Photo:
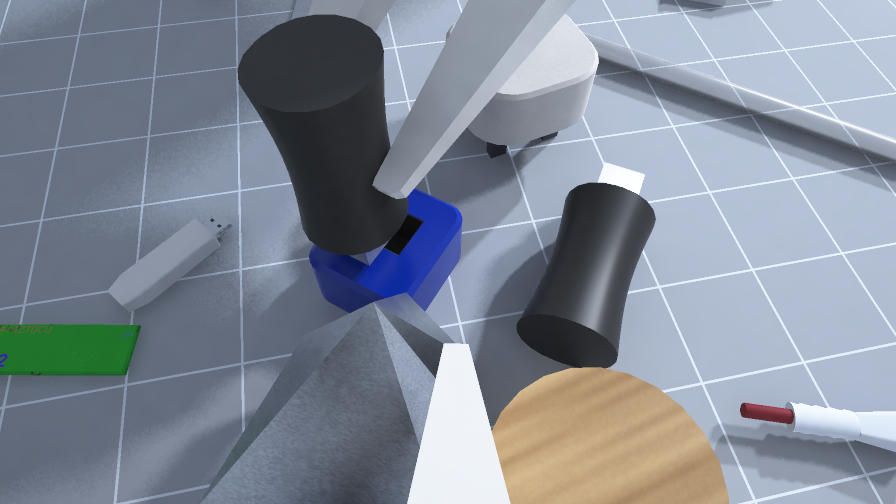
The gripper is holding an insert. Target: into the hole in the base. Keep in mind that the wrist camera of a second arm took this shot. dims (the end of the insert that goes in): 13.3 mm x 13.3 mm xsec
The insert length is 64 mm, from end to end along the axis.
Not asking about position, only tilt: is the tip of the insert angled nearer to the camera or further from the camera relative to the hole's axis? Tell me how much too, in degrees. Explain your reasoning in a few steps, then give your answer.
If it were straight, the insert would be seen about 34° from end-on
It's seen about 36° from end-on
Its tail end leans 36 - 34 = 2° further from the camera, so its tip points nearer to the camera
Answer: 2° nearer
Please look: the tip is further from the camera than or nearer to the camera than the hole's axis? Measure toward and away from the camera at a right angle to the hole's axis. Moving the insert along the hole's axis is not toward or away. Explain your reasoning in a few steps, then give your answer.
Tip at (364, 240), hole at (391, 228)
Gap along the axis ≈ 3.3 mm
Pushed straight in, it lands at (365, 246)
Its miss has a component of 14.0 px nearer to the camera
Scale that way ≈ 2.79 px/mm
Offset = 14.0 / 2.79 = 5.0 mm
Answer: Nearer
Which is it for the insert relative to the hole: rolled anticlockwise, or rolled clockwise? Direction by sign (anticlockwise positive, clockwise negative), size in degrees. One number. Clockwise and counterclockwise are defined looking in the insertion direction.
-1
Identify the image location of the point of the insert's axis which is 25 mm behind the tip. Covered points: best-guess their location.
(348, 185)
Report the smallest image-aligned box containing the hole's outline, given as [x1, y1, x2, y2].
[359, 203, 422, 254]
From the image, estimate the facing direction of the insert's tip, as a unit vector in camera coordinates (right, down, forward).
[0.04, 0.54, 0.84]
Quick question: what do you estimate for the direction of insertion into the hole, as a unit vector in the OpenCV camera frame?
[-0.02, 0.53, 0.85]
